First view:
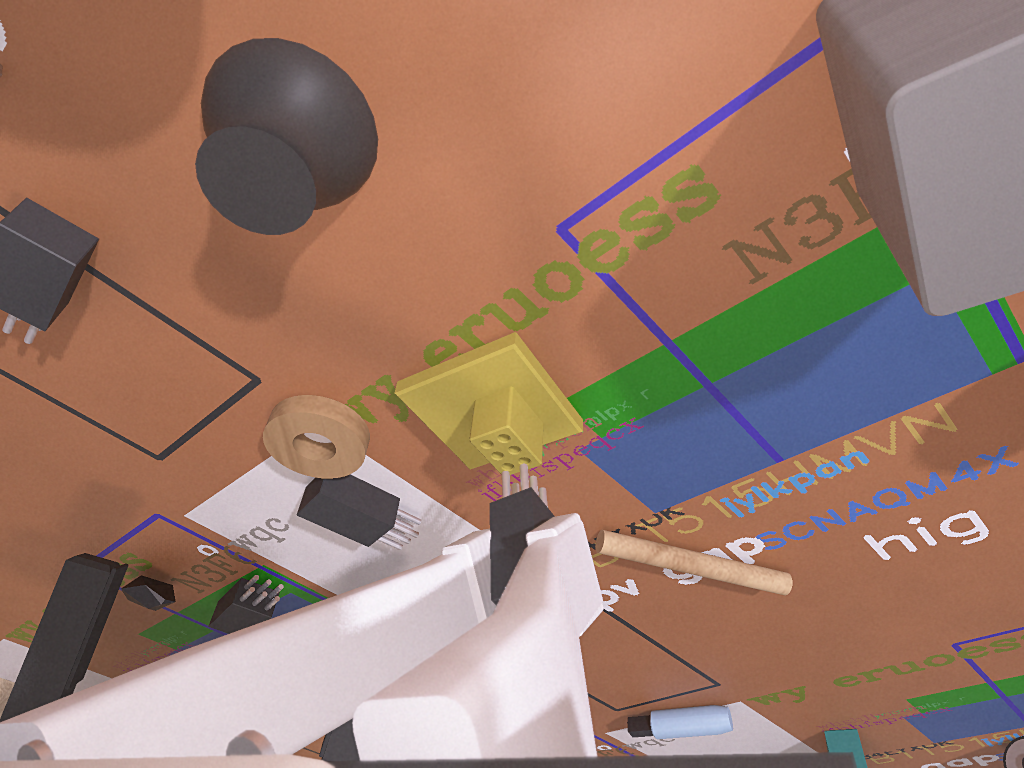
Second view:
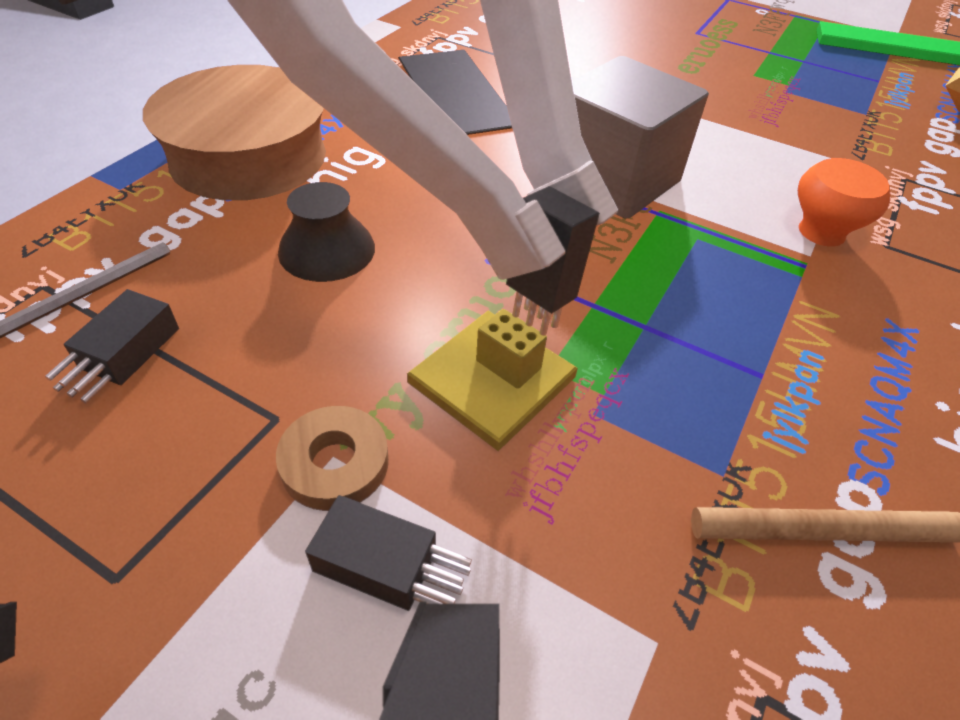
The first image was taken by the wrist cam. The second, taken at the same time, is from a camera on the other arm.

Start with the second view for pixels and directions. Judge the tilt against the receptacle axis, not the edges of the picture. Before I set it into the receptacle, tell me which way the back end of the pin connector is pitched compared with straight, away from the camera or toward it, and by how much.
Away from the camera by 7°
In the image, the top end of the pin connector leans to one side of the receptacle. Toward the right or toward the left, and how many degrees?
Toward the right, 3°
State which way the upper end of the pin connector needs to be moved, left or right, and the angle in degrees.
Left, 3 degrees
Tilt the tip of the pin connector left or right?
Right
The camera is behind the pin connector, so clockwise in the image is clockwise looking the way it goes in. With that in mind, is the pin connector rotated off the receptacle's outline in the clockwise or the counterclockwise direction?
It's rotated off in the clockwise direction.
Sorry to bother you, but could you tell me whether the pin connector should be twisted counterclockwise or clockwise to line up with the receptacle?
Counterclockwise
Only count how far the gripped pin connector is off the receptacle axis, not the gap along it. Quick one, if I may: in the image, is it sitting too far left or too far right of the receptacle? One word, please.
right
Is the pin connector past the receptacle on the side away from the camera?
No
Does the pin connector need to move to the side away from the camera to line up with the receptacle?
Yes
